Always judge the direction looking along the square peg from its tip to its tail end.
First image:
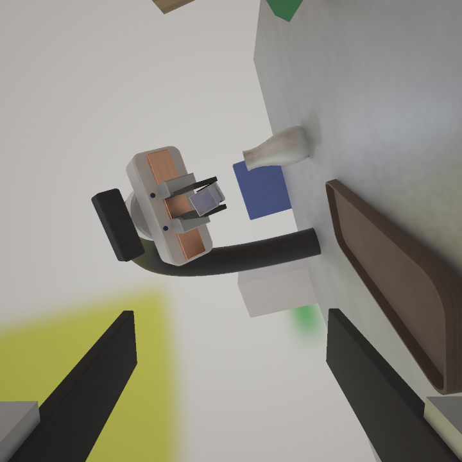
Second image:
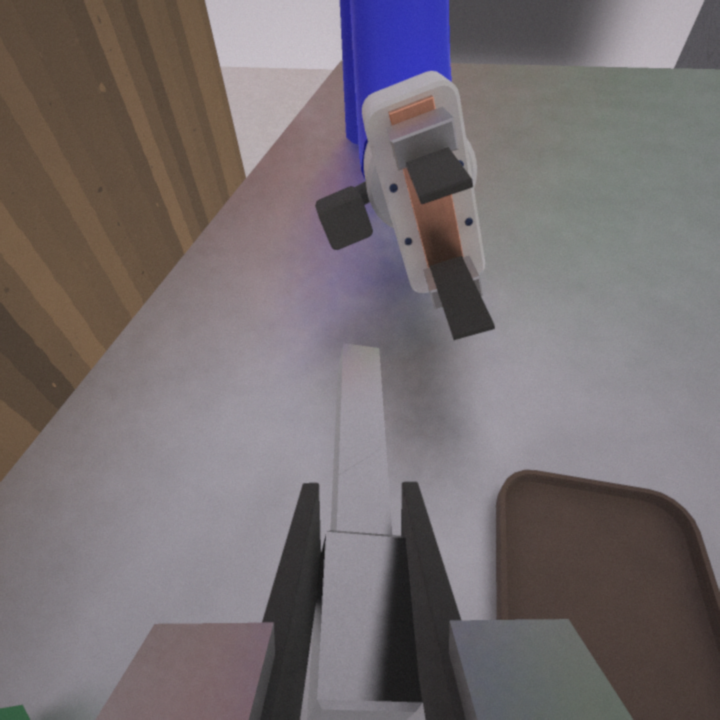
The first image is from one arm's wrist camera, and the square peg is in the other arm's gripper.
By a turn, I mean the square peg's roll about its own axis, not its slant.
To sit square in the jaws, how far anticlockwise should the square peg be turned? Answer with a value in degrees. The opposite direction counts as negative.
-11
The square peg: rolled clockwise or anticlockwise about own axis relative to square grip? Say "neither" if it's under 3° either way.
Anticlockwise
